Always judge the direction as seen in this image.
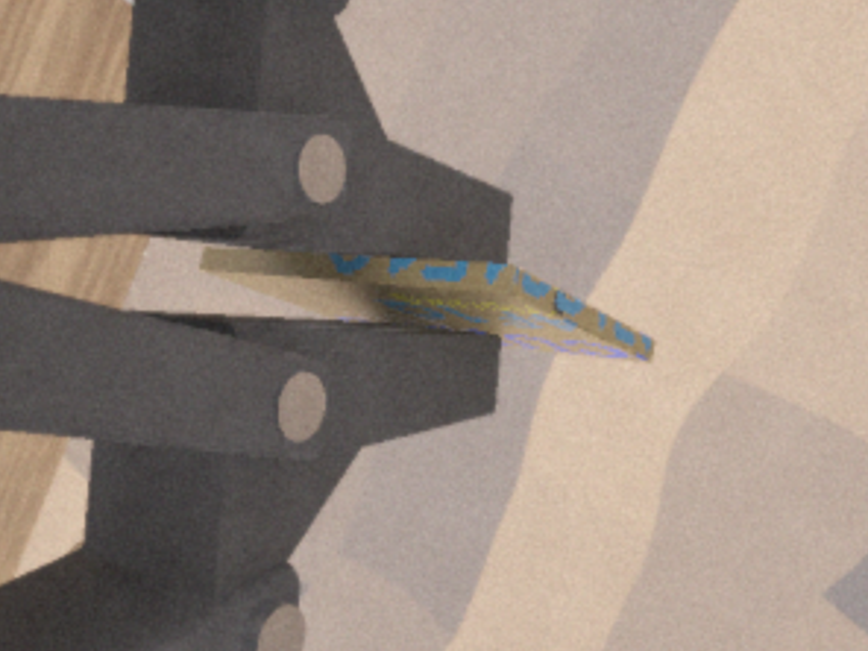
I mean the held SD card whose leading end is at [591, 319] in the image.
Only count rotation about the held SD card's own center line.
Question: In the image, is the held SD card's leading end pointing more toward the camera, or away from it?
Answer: Toward
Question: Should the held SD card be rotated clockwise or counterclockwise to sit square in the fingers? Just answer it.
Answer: Counterclockwise
